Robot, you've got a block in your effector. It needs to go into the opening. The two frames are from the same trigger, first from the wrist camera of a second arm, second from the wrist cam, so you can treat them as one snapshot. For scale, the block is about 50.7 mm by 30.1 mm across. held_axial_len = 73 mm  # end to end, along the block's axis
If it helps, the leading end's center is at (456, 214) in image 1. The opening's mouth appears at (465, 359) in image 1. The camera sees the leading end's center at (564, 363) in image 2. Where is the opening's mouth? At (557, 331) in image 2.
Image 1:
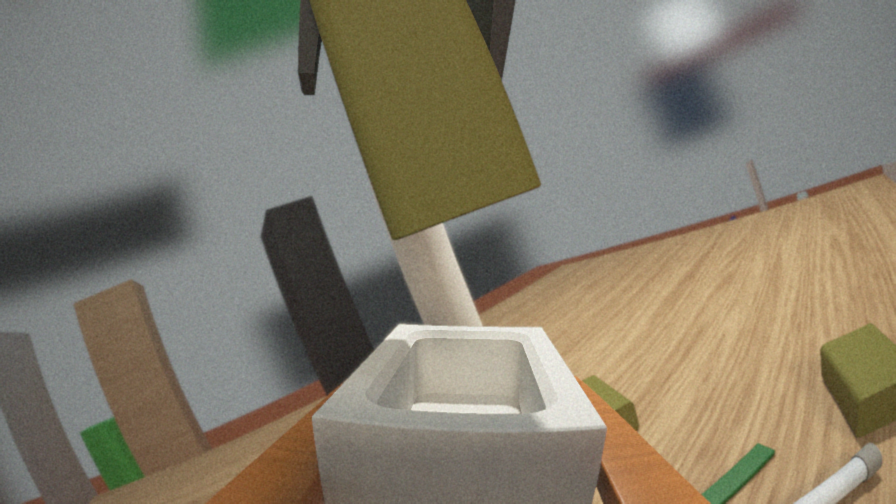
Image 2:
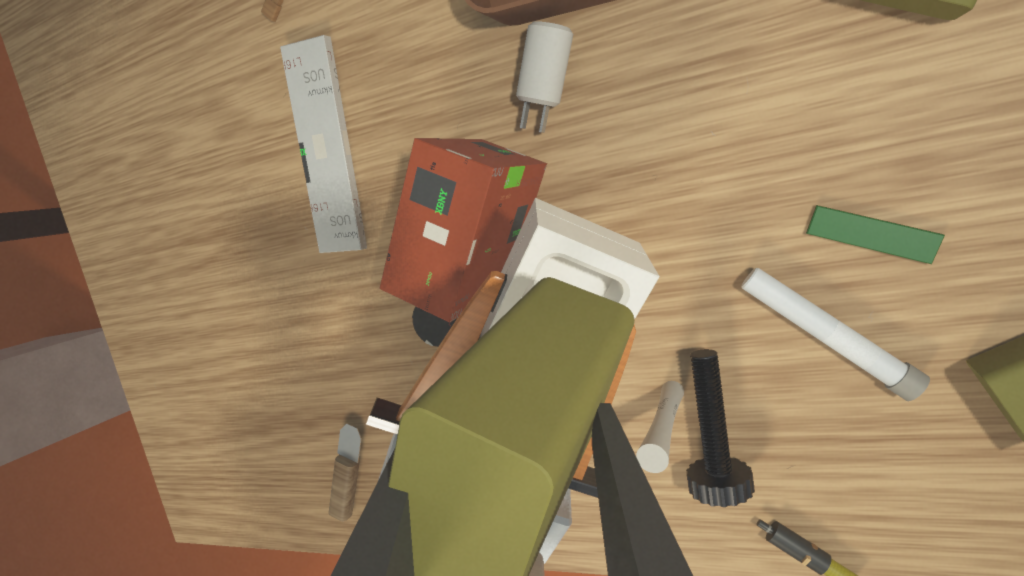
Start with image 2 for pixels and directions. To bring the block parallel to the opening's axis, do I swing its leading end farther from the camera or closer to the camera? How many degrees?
Closer, 6°
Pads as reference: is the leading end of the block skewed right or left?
Right
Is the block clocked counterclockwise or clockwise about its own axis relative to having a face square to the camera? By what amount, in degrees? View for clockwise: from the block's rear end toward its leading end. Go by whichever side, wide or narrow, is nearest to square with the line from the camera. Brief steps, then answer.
Across its leading end, its midline runs from (520, 345) to (610, 383)
Square to the camera, that would run from (524, 336) to (606, 391)
So it's rolled about 13° counterclockwise
Answer: Counterclockwise, 13°
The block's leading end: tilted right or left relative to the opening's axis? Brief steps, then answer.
Leading end at (564, 363)
50 mm back along its center line: (499, 463)
If it were straight, that would be at (581, 481)
The difference has a component of 78.7 px left
At about 4.47 px/mm, that's 78.7 / 4.47 = 17.6 mm
Its rear end leans asin(17.6 / 50) = 21° that way, so its leading end points right
Answer: Right
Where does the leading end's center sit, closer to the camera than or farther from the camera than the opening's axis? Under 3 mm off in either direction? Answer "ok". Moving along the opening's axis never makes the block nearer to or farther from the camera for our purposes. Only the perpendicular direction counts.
Closer
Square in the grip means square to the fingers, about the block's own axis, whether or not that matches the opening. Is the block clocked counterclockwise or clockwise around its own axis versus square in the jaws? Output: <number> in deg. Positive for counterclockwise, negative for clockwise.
-14
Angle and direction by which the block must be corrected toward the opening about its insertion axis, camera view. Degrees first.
10° clockwise
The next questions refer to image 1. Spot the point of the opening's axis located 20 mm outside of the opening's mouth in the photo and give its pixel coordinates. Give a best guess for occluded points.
(467, 274)
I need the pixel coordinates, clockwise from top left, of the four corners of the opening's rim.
(417, 330), (520, 333), (551, 407), (369, 401)
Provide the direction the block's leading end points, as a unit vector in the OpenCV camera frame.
[0.35, 0.93, 0.11]
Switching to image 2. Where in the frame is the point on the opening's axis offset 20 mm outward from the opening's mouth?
(561, 360)
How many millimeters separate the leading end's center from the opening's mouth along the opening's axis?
33.7 mm
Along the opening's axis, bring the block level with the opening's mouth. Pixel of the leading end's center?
(557, 314)
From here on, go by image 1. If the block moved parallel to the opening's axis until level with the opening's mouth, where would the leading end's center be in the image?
(454, 351)
